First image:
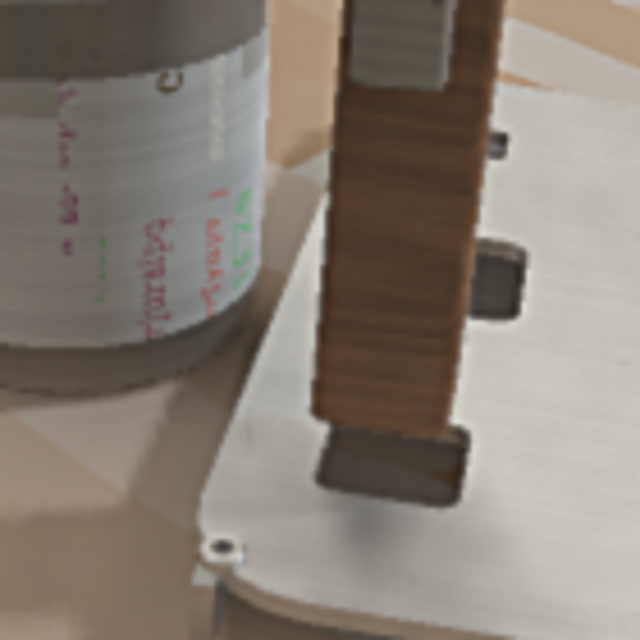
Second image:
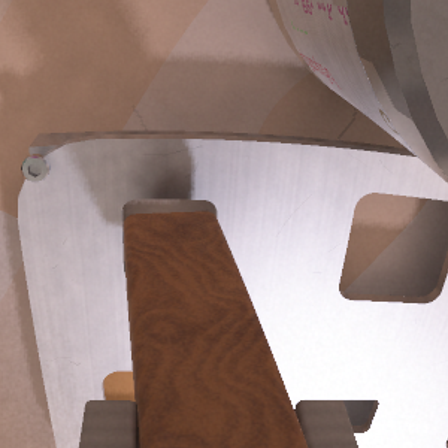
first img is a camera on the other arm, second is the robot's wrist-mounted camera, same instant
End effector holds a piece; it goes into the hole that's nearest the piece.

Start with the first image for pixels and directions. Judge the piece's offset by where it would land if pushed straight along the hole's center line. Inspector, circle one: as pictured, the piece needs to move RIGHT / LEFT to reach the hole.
Right
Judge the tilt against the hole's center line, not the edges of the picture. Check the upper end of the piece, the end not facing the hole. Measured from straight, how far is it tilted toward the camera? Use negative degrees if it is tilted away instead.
-5°
